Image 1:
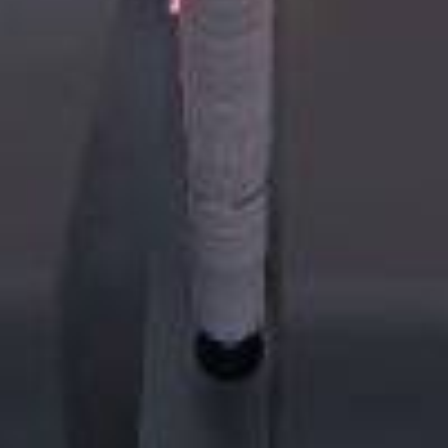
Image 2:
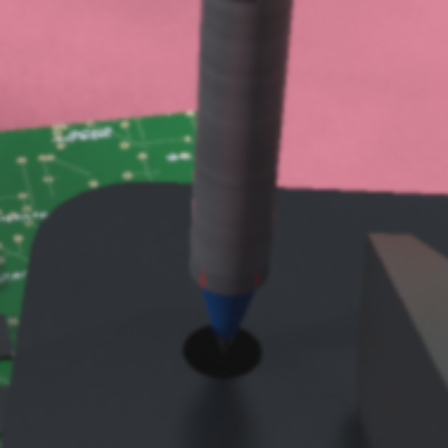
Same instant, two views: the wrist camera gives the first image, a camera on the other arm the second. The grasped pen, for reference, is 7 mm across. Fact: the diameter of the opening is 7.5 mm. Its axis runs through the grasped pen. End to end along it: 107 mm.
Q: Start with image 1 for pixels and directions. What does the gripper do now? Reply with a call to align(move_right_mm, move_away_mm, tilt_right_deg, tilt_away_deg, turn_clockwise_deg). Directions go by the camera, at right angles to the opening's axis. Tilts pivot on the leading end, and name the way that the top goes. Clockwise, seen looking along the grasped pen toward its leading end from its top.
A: align(0.0, -0.2, 0, 0, 0)
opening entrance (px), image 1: (229, 349)
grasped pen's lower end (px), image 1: (229, 347)
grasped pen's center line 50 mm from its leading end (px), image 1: (226, 110)
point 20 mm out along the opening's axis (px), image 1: (228, 268)
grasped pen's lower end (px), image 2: (224, 350)
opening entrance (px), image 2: (222, 350)
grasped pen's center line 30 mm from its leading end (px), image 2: (242, 77)
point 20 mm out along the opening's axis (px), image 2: (233, 179)
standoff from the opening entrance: 0.2 mm
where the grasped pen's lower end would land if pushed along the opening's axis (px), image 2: (224, 351)
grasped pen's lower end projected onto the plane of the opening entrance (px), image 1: (229, 348)
